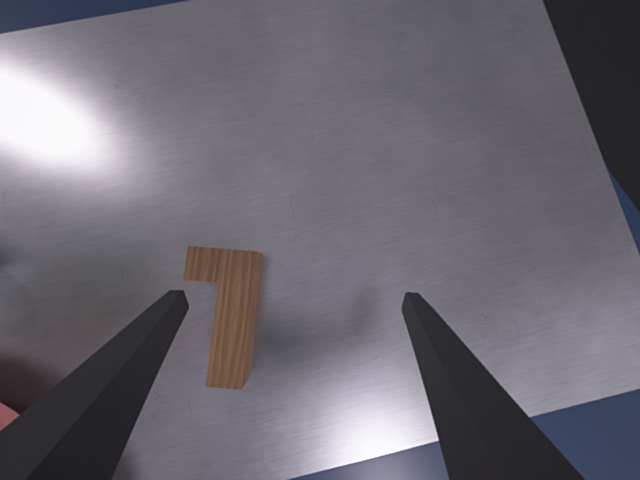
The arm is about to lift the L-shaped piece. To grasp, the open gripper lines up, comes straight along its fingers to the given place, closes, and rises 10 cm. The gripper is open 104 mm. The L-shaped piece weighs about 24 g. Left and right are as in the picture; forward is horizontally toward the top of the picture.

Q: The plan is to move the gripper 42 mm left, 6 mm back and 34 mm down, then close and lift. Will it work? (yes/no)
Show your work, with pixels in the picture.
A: Open fingertips: (143, 303) and (315, 304)
Their height above the table: 17 mm
Way in: clear.
The fingers overlap it by 9 mm from their tips.
Width at the pads: 20 mm
Once gripped, the pads press on it head-on.
Weight: about 24 g
Center of mass: (230, 303)
The pads can hold that.
Answer: yes

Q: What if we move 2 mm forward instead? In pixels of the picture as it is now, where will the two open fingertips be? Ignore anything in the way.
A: (186, 293) and (403, 295)

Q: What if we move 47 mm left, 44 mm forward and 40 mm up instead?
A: (0, 179) and (303, 184)

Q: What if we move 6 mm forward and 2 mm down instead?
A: (189, 285) and (401, 287)

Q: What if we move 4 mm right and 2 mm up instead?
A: (194, 298) and (413, 300)

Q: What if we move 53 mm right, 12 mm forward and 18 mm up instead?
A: (293, 271) and (540, 274)

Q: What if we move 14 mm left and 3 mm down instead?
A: (161, 297) and (373, 299)
